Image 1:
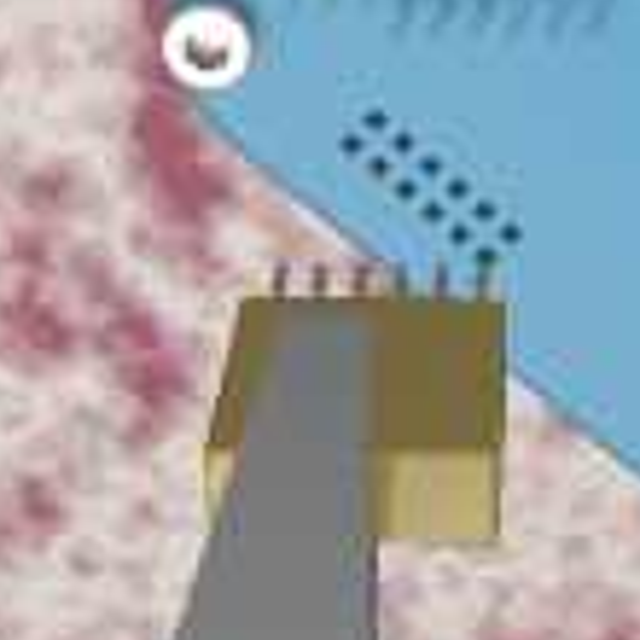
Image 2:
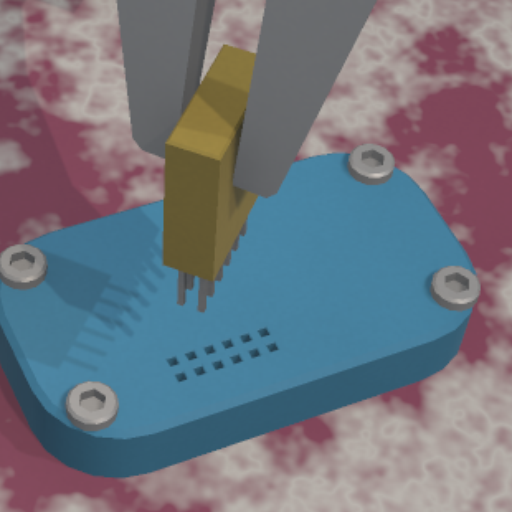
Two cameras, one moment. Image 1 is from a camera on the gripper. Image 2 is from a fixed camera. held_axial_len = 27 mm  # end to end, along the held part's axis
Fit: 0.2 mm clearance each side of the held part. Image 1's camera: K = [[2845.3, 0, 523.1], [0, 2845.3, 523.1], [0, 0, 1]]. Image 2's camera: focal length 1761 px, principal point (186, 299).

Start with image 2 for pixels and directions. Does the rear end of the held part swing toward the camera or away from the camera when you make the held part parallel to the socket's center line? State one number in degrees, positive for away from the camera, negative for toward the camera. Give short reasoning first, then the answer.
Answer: If it were straight, the held part would be seen about 40° from end-on
It's seen about 40° from end-on
Its rear end leans 40 - 40 = 0°
Answer: 0
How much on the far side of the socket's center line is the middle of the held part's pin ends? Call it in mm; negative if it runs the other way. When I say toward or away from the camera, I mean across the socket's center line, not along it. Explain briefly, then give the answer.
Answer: Image 2: tip at (212, 267), socket at (222, 353)
Image 1: tip at (382, 287), socket at (431, 189)
Let g be the gap along the axis, d the offset away from image 2's camera, and s the offset to the right in image 2
s ≈ -2.8 mm
In image 2 it looks 9.8 mm out along the axis: 0.6 g + 0.8 d + 0.01 s = 9.8
In image 1 it looks -2.6 mm across the axis (right is positive): 0.94 d + 0.35 s = -2.6
Solving: g = 18.7 mm, d = -1.7 mm
Answer: -1.7
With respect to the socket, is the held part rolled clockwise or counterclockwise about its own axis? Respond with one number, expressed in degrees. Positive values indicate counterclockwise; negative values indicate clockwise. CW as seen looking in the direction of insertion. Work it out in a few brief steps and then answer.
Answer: Across its tip, its midline runs from (199, 263) to (225, 271)
Matched to the socket, that would run from (206, 257) to (218, 277)
So it's rolled about 43° counterclockwise
Answer: 43
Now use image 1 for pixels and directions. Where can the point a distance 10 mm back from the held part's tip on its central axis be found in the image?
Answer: (372, 358)
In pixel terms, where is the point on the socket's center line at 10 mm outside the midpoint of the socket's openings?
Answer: (426, 256)
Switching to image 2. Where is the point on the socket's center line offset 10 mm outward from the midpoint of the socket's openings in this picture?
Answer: (230, 304)
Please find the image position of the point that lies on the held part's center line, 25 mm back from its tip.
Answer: (221, 115)
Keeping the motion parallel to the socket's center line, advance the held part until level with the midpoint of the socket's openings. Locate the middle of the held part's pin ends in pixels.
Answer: (199, 361)
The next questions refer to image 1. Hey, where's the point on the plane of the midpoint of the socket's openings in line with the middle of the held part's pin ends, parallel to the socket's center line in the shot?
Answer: (396, 161)
